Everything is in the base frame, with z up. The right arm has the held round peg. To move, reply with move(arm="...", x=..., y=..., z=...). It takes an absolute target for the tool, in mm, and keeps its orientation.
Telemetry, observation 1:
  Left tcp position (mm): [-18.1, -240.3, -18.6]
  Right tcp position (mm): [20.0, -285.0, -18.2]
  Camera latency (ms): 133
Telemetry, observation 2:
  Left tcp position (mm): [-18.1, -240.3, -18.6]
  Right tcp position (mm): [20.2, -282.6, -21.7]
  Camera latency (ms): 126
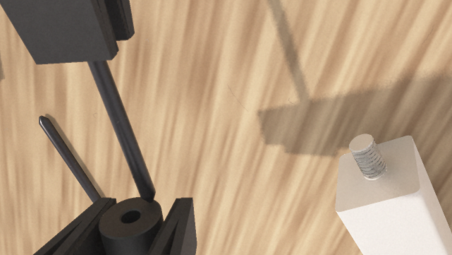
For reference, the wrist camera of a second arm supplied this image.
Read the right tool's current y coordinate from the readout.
-282.6 mm

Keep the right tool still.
move(arm="right", x=20.2, y=-282.6, z=-21.7)

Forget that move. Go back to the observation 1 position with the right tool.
move(arm="right", x=20.0, y=-285.0, z=-18.2)
